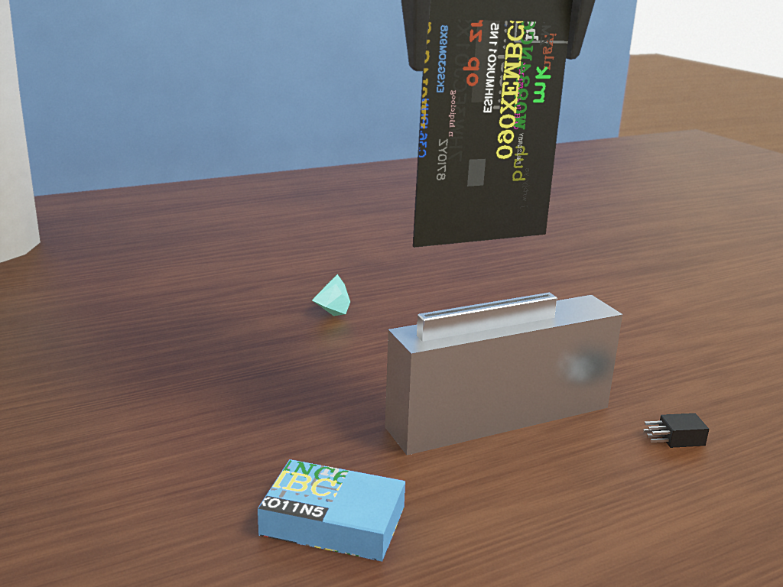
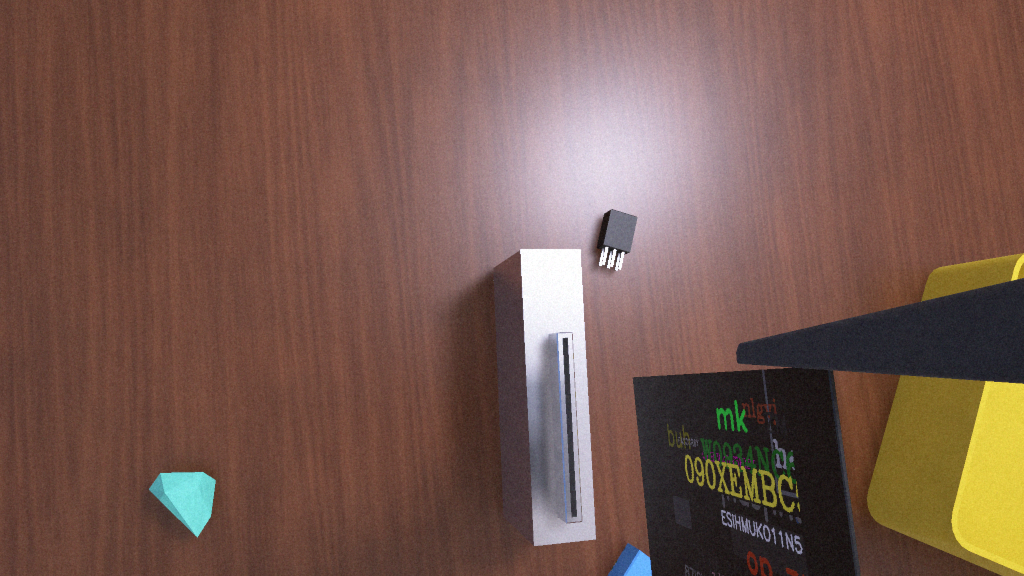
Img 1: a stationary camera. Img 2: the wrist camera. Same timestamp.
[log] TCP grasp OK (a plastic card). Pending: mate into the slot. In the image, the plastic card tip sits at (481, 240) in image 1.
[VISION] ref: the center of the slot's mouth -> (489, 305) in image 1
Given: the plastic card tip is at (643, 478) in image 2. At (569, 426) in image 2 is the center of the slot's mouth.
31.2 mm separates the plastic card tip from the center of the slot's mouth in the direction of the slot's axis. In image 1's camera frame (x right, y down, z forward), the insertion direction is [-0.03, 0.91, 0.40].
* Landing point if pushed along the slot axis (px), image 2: (602, 462)
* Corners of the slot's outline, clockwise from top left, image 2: (562, 339), (567, 339), (577, 514), (571, 515)
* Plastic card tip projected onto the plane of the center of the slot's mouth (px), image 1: (475, 320)
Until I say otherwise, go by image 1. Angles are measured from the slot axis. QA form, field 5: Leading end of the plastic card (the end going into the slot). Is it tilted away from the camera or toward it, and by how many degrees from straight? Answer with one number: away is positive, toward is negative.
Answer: -4°
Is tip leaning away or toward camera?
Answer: toward
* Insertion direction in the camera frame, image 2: [-0.23, 0.11, 0.97]
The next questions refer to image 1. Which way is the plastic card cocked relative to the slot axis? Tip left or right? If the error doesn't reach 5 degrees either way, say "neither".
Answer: neither
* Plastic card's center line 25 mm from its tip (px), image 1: (487, 170)
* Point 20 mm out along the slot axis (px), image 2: (591, 432)
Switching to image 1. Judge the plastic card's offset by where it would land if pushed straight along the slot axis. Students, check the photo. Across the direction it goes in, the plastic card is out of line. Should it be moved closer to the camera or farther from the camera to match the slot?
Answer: Farther
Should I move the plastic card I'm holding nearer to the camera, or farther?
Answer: I should move it farther.
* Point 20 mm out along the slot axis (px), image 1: (493, 256)
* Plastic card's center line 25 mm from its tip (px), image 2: (682, 491)
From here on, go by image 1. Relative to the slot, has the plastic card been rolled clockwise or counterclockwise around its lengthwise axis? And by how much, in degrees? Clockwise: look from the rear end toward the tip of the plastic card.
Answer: 1 degree counterclockwise
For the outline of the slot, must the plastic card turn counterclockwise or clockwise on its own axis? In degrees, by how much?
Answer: 1 degree clockwise
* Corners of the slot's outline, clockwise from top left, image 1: (425, 314), (547, 294), (549, 296), (427, 316)
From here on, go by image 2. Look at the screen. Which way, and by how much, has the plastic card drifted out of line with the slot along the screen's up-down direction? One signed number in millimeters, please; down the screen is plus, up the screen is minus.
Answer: +7.5 mm
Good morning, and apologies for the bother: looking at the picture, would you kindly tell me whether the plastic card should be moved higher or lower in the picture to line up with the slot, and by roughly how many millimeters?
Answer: Higher, by 7.5 mm
